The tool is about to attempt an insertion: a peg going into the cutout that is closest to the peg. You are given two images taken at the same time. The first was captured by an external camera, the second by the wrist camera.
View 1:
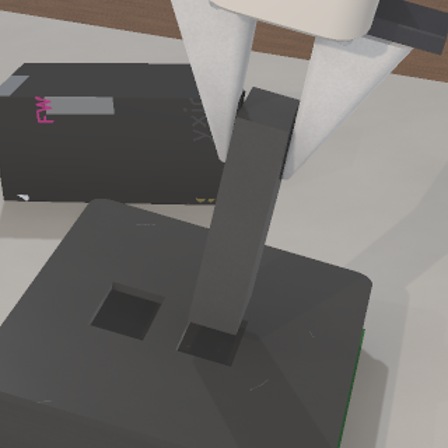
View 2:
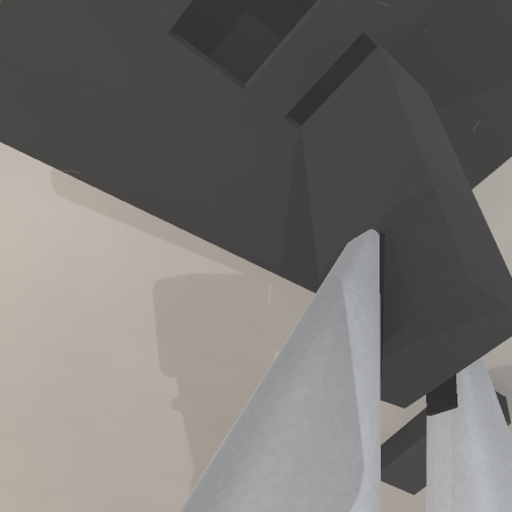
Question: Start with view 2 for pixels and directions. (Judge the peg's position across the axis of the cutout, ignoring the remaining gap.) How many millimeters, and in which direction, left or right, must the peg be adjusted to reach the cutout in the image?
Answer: 2.9 mm, left
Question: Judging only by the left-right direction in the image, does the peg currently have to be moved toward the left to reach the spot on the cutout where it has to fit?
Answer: Yes
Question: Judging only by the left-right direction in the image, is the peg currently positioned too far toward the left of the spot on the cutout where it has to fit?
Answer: No
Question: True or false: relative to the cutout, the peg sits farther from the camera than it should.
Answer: False
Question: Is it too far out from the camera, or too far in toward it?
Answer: Too far in toward the camera, 2.1 mm.
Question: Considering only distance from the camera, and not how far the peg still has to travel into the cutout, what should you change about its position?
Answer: Move it farther from the camera
